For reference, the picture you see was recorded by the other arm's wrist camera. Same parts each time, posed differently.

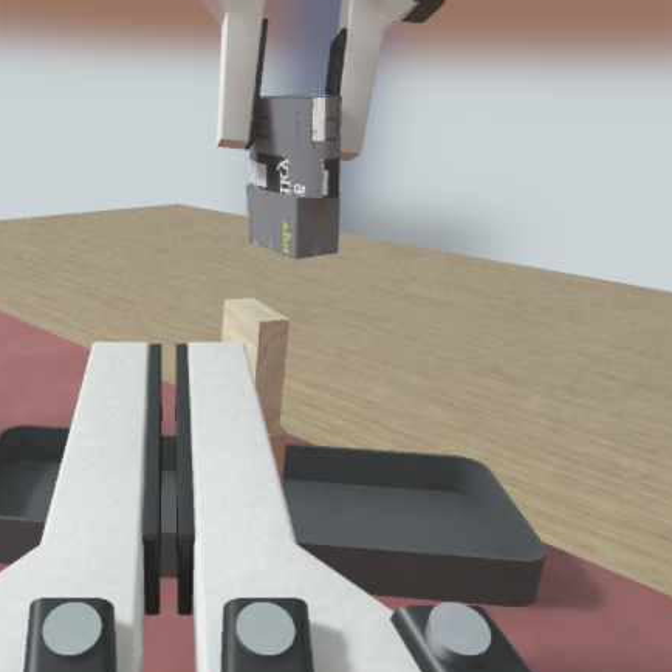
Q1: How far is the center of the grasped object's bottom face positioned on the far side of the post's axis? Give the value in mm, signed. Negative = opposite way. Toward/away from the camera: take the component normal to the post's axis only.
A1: -3.7
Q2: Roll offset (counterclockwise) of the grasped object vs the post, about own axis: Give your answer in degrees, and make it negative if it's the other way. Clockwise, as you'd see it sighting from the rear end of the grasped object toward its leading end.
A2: 2
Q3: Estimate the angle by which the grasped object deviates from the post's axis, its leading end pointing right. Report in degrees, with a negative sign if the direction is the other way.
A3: 5
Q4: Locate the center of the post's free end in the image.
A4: [255, 309]
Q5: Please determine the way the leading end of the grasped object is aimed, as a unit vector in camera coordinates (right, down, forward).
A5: [0.04, 0.95, 0.32]
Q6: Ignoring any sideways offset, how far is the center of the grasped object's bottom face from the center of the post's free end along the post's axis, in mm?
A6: 20.3 mm

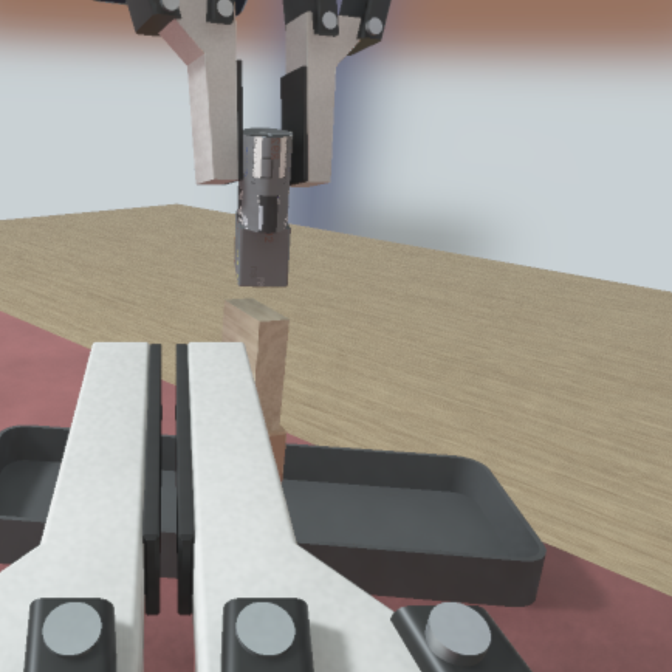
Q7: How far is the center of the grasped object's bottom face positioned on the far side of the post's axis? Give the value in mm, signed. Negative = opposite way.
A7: 0.4
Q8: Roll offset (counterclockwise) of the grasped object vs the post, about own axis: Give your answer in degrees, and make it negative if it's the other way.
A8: -23
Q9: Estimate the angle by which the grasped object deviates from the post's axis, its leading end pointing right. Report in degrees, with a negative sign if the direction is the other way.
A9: 2
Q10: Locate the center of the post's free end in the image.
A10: [255, 309]
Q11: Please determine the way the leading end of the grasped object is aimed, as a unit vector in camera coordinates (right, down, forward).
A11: [0.00, 0.95, 0.32]
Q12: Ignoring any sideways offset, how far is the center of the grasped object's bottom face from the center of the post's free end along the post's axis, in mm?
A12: 10.6 mm

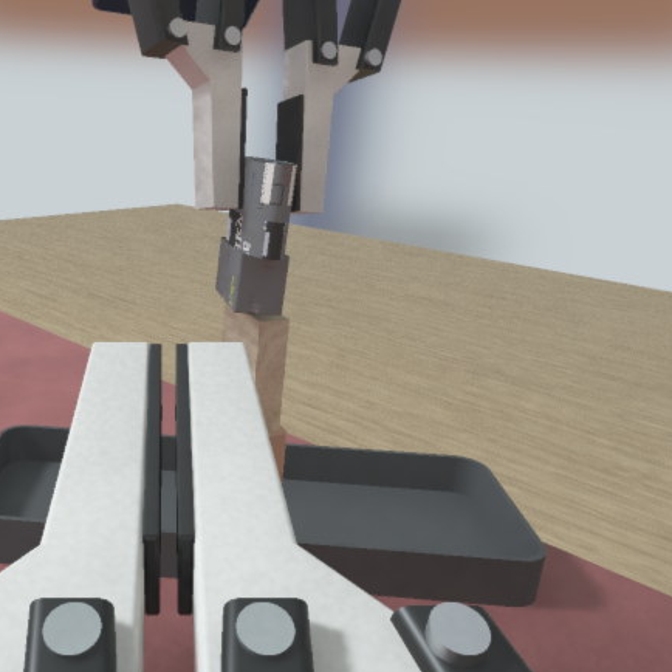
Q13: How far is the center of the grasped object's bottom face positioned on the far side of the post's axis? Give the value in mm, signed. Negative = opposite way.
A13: -4.4
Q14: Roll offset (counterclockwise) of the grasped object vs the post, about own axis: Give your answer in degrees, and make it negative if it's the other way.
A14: -13
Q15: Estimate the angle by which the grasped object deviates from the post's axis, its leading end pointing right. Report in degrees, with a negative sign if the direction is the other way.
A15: -3
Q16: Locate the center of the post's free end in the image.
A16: [255, 309]
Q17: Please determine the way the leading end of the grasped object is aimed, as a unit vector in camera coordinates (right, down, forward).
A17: [-0.10, 0.96, 0.26]
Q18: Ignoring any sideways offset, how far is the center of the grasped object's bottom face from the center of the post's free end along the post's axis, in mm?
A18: 3.3 mm
